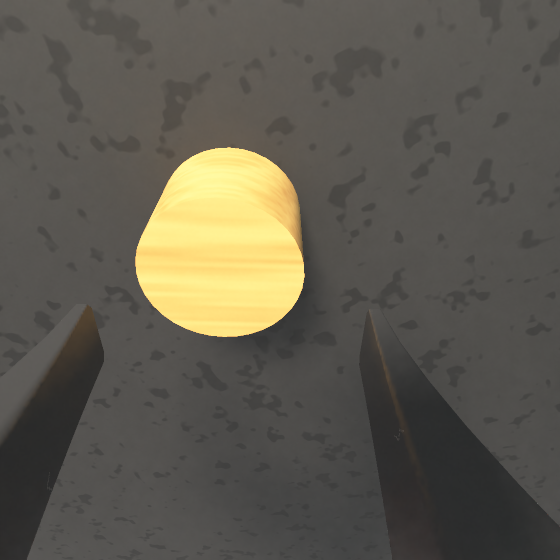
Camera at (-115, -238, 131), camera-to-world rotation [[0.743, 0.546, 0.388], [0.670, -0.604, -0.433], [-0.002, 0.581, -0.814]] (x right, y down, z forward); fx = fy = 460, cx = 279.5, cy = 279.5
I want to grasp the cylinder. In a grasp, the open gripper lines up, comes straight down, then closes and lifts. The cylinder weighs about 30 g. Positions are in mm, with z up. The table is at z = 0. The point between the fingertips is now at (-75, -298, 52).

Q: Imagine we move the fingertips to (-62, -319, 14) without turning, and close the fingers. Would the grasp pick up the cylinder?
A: No

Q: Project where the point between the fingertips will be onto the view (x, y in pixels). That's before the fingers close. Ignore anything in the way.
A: (233, 309)

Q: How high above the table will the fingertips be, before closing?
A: 14 mm
